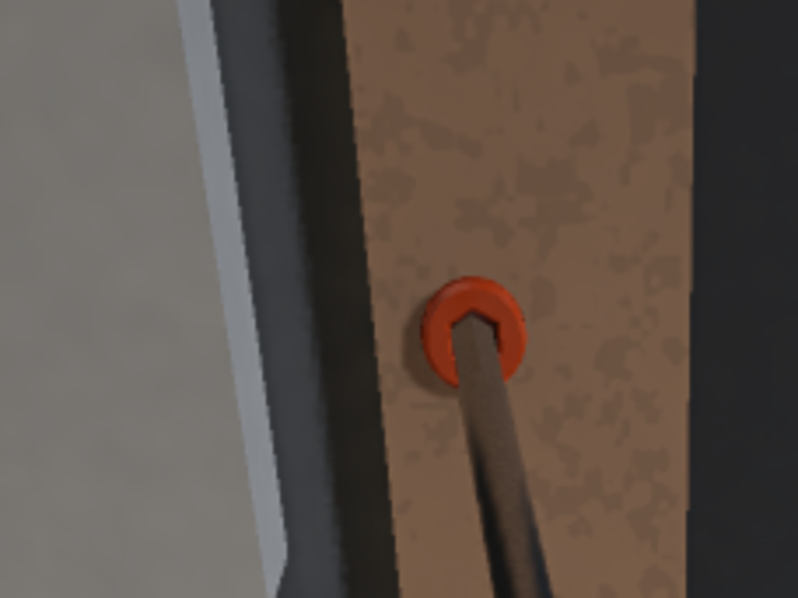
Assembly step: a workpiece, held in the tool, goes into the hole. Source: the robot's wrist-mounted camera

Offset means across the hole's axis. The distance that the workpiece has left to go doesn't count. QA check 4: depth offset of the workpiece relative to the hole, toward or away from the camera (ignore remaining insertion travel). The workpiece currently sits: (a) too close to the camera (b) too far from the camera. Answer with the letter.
a
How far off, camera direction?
1.9 mm too close to the camera.
